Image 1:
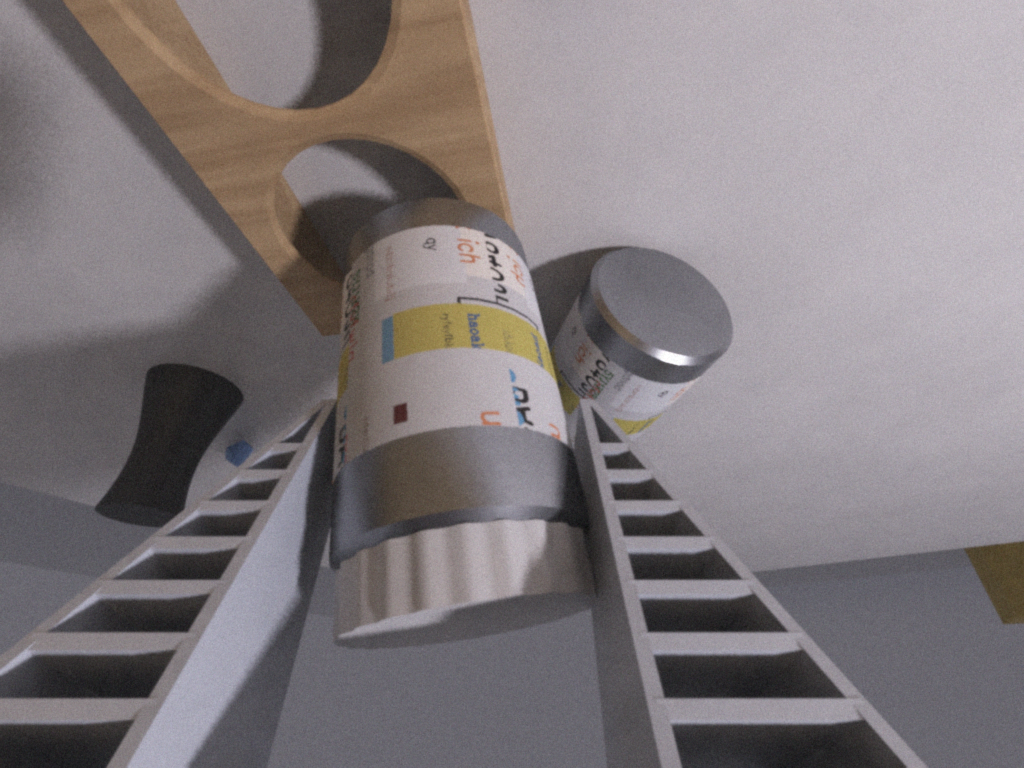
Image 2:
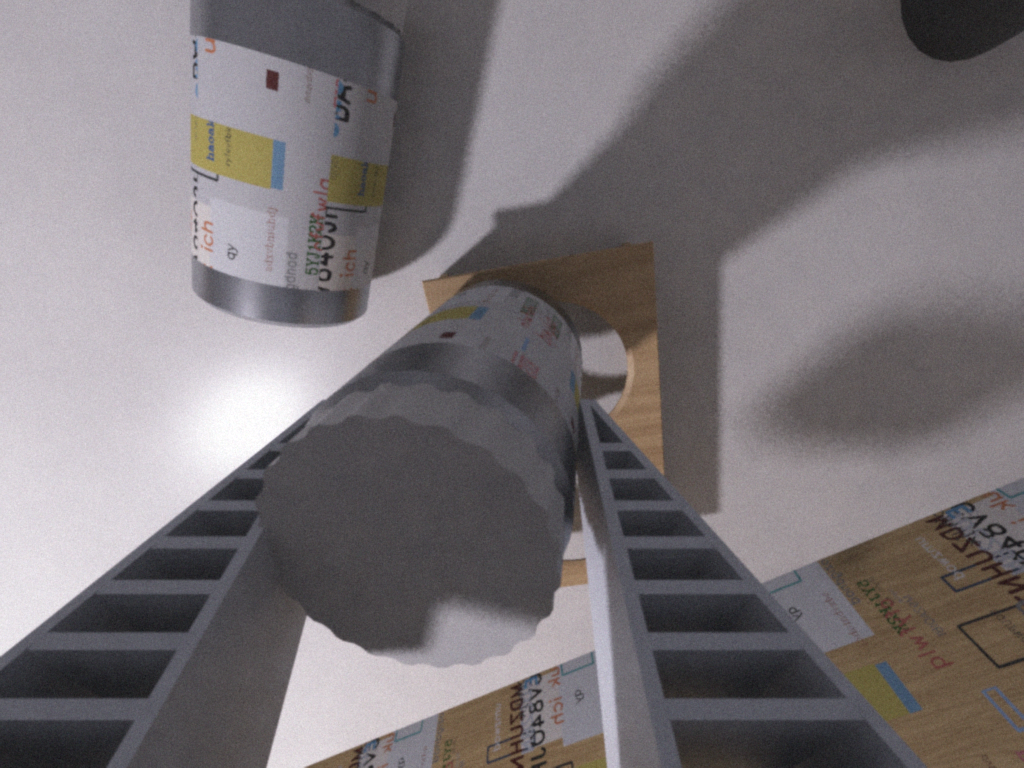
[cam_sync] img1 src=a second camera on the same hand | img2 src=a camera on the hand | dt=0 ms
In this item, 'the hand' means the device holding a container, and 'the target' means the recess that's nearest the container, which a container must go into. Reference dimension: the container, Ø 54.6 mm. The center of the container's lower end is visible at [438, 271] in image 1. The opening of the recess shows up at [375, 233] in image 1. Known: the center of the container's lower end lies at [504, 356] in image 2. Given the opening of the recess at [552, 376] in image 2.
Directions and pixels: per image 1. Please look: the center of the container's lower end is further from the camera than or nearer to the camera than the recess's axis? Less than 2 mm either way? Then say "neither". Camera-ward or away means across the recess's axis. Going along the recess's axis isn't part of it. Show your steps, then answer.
Image 1: leading end at [438, 271], recess at [375, 233]
Image 2: leading end at [504, 356], recess at [552, 376]
Let g be the gap along the axis, d the offset away from image 1's camera, and s the offset to the right in image 1
s ≈ 20.1 mm
In image 1 it looks 5.0 mm out along the axis: 0.65 g + 0.75 d - 0.07 s = 5.0
In image 2 it looks -10.3 mm out along the axis: 0.4 g - 0.79 d - 0.46 s = -10.3
Solving: g = 5.3 mm, d = 4.0 mm
So: Further
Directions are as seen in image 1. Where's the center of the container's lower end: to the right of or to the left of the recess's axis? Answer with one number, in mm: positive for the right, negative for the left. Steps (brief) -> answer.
Leading end at [438, 271], recess at [375, 233]
Gap along the axis ≈ 5.4 mm
Pushed straight in, it lands at [439, 259]
Its miss has a component of 67.8 px to the right
Scale that way ≈ 3.38 px/mm
Offset = 67.8 / 3.38 = 20.1 mm
So: 20.1
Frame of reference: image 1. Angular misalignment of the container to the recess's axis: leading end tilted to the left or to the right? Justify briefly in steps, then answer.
Leading end at [438, 271]
50 mm back along its center line: [451, 409]
If it were straight, that would be at [420, 410]
The difference has a component of 30.1 px to the right
At about 4.0 px/mm, that's 30.1 / 4.0 = 7.5 mm
Its back end leans asin(7.5 / 50) = 9° that way, so its leading end points to the left
So: Left
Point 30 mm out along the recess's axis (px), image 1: [357, 307]
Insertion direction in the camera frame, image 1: [0.00, -0.83, 0.56]
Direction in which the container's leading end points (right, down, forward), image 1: [-0.15, -0.83, 0.54]
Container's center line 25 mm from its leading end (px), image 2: [490, 383]
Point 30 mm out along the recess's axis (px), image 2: [560, 413]
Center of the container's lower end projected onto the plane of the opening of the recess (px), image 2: [504, 350]
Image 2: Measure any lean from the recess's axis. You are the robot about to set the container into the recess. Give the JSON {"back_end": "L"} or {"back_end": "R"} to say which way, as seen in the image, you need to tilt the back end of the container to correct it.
{"back_end": "R"}
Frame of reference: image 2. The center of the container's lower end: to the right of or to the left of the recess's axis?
Left
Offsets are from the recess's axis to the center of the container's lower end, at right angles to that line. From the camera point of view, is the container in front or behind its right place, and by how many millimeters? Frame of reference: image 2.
In front, 11.7 mm
